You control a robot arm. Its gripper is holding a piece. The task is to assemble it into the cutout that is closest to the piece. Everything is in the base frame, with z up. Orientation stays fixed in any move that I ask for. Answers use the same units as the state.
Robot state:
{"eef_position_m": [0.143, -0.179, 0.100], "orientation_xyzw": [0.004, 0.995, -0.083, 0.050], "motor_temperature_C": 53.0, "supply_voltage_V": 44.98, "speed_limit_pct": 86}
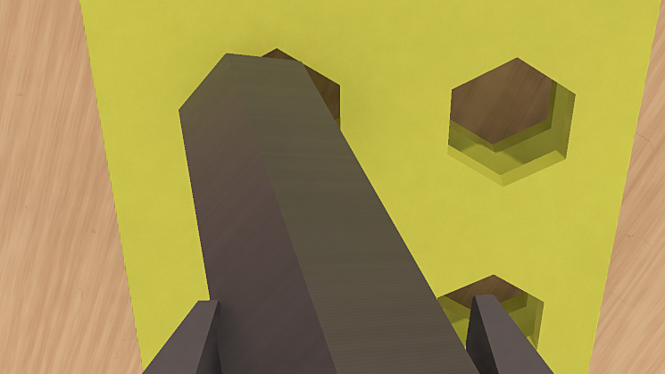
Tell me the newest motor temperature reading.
53.0 C
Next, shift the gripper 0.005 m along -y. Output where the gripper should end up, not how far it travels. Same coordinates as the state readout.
[0.143, -0.184, 0.100]
